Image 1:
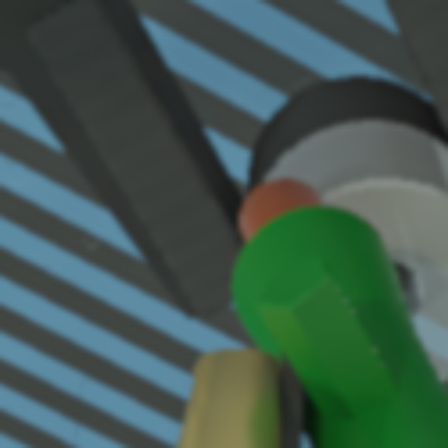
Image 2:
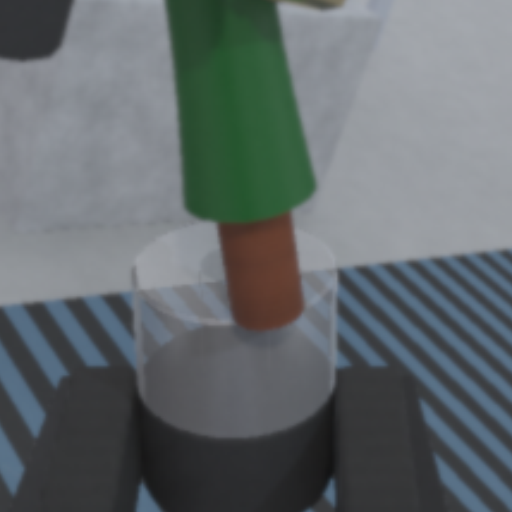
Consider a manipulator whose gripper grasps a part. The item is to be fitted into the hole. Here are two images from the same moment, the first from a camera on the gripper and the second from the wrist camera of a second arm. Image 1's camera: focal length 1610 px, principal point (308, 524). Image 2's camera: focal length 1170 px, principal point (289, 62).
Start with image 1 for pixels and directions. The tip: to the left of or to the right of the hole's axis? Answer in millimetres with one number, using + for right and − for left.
-6.4

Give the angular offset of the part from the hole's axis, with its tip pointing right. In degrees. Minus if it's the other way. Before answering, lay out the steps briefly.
Tip at (281, 216)
30 mm back along its center line: (376, 414)
If it were straight, that would be at (306, 424)
The difference has a component of 69.9 px right
At about 16.71 px/mm, that's 69.9 / 16.71 = 4.2 mm
Its tail end leans asin(4.2 / 30) = 8° that way, so its tip points left
Answer: -8

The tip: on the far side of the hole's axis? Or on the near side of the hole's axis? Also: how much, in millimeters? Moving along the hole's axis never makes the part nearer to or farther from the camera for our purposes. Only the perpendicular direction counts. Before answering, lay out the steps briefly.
Image 1: tip at (281, 216), hole at (380, 297)
Image 2: tip at (268, 312), hole at (234, 264)
Let g be the gap along the axis, d the offset away from image 1's camera, and s the offset to the right in image 1
s ≈ -6.4 mm
In image 1 it looks -7.5 mm out along the axis: 0.47 g + 0.88 d + 0.05 s = -7.5
In image 2 it looks -4.2 mm out along the axis: 0.86 g + 0.48 d + 0.18 s = -4.2
Solving: g = 1.4 mm, d = -8.9 mm
Answer: 8.9 mm to the near side

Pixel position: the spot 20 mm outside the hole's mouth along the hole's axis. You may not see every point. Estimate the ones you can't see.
(409, 429)

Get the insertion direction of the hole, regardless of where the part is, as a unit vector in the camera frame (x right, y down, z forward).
[-0.06, -0.57, 0.82]

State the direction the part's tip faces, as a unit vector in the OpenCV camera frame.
[-0.20, -0.55, 0.81]

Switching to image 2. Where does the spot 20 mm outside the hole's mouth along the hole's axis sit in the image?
(230, 68)

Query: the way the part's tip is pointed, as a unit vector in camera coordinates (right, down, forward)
[0.13, 0.94, 0.30]

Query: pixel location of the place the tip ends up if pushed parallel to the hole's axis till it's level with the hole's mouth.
(268, 326)

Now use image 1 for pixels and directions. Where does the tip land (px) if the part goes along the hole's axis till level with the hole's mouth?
(280, 208)
